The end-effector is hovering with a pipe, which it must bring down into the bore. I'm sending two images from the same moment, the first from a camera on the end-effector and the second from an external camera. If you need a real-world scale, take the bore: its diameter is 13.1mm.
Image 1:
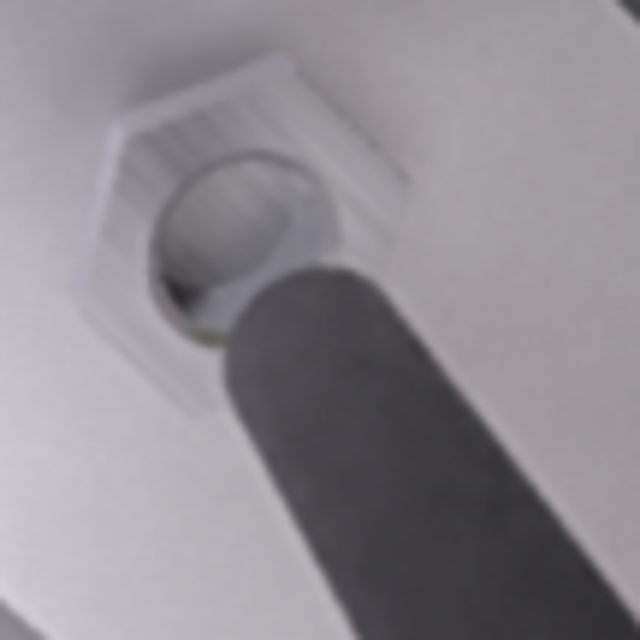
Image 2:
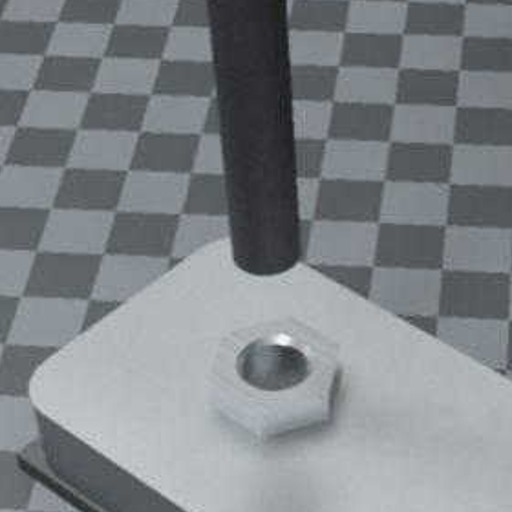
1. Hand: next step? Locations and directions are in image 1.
It's lined up and straight, so slide it straight in.
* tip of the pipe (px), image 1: (311, 356)
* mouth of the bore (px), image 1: (244, 252)
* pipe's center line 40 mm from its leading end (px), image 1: (445, 563)
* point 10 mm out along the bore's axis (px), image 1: (266, 288)
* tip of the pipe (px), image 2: (266, 253)
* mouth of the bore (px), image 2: (275, 363)
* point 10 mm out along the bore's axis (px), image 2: (272, 324)
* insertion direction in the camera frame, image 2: [0.02, 0.66, 0.75]
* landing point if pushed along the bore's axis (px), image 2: (275, 362)
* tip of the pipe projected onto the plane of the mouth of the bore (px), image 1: (243, 252)
